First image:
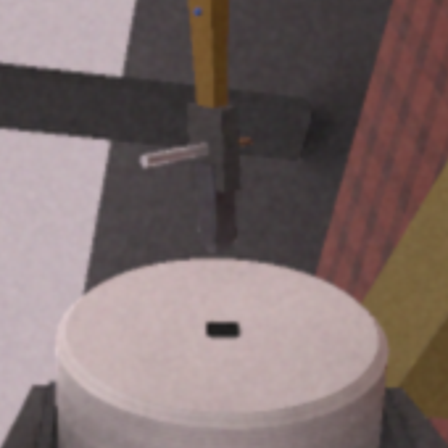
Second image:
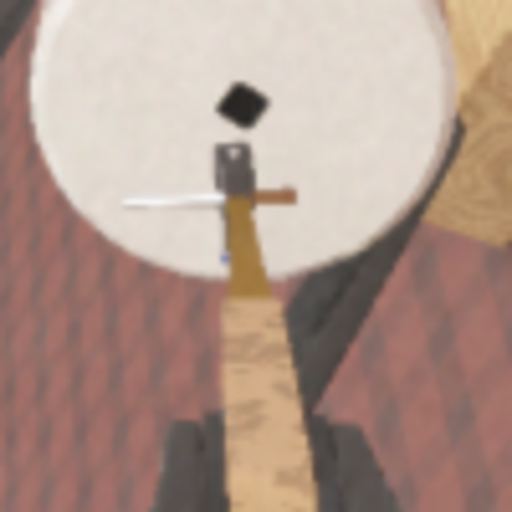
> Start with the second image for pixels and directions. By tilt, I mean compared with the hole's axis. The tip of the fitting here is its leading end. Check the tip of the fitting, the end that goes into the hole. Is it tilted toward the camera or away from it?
Away from it
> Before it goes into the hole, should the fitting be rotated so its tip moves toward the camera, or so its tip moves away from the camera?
It should be rotated so its tip moves toward the camera.
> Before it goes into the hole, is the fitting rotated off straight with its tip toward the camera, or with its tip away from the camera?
It's rotated with its tip away from the camera.
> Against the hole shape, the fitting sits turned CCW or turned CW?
CCW
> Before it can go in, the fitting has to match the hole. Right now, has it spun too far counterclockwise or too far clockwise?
counterclockwise
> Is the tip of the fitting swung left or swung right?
It's swung left.
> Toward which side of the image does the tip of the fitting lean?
Left
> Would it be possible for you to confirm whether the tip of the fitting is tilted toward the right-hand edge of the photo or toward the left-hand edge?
It is tilted toward the left-hand edge.
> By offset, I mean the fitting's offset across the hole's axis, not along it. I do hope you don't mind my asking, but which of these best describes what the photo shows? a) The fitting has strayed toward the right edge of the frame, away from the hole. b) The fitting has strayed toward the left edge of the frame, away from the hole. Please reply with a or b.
b
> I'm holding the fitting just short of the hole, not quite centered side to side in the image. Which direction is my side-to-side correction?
Rightward.
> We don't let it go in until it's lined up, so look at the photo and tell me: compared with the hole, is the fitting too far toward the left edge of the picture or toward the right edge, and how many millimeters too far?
Toward the left edge, 1.0 mm
